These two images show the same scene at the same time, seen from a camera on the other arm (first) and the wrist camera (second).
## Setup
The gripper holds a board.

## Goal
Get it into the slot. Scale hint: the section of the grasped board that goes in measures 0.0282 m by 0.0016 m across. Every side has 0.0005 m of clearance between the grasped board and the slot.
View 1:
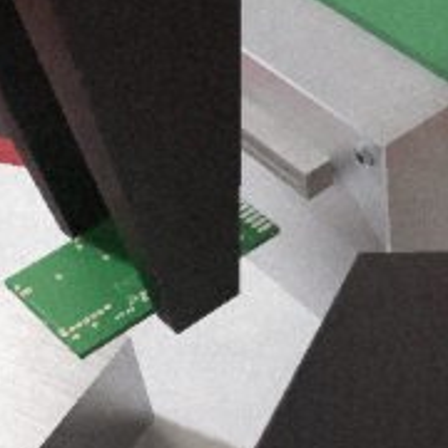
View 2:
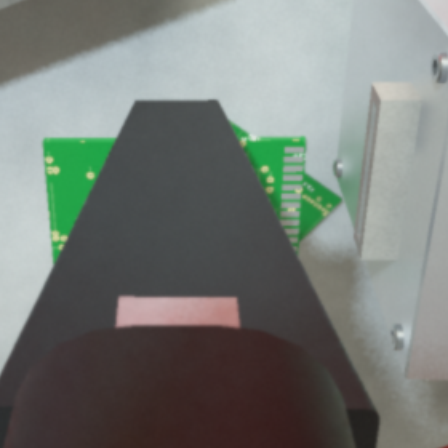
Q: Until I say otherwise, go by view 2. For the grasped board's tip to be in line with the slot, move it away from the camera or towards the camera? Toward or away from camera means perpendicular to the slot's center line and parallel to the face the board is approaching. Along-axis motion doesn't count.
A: Towards
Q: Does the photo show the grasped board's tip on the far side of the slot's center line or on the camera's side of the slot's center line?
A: Far side
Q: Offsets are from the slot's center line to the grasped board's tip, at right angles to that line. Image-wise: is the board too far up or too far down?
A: Too far down
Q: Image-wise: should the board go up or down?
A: Up
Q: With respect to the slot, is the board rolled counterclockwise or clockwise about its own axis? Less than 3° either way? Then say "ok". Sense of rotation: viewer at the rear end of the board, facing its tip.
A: ok
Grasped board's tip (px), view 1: (238, 197)
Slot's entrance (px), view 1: (256, 150)
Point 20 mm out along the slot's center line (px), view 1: (182, 194)
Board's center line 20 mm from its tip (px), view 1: (162, 244)
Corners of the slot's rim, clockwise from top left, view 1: (215, 115), (299, 177), (300, 186), (217, 124)
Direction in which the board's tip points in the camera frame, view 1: [0.74, -0.54, 0.40]
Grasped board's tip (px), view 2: (301, 203)
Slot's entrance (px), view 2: (366, 174)
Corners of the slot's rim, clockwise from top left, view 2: (373, 100), (376, 106), (359, 242), (357, 234)
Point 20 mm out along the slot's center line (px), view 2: (258, 174)
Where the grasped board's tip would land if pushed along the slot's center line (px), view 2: (360, 203)
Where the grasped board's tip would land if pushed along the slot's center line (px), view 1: (279, 172)
